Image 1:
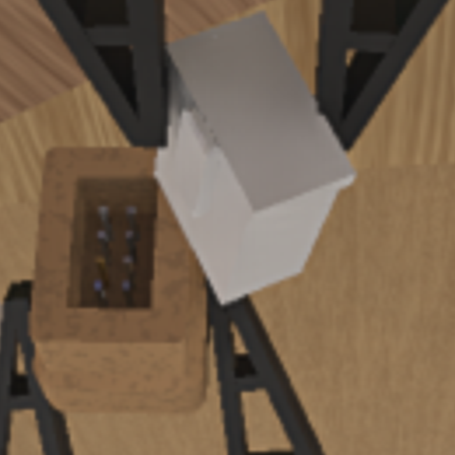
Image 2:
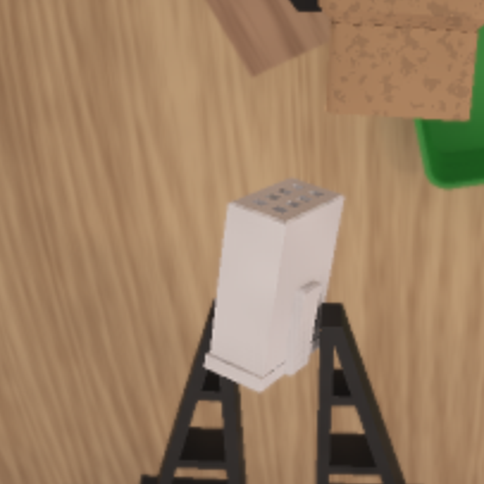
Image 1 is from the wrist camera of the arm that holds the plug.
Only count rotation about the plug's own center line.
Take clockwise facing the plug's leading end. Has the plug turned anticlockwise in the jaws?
no
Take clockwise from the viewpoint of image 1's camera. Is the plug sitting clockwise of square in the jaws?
no
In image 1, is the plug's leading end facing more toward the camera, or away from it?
away
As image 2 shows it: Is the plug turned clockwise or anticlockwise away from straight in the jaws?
clockwise
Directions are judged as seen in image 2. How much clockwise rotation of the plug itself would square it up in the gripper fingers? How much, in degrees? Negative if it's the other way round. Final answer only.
-27.9
